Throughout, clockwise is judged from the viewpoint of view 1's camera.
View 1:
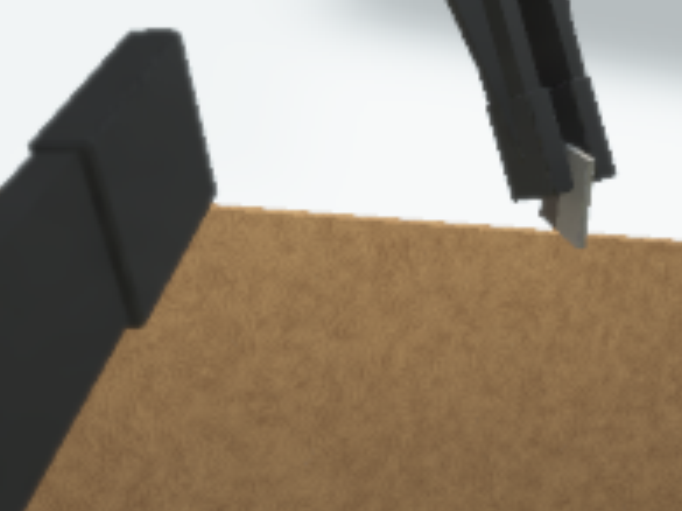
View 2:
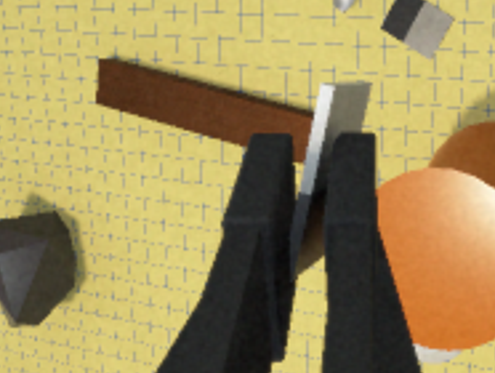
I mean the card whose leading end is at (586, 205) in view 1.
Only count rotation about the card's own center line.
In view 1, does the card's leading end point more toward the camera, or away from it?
Toward

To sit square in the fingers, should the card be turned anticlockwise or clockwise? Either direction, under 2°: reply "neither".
Anticlockwise
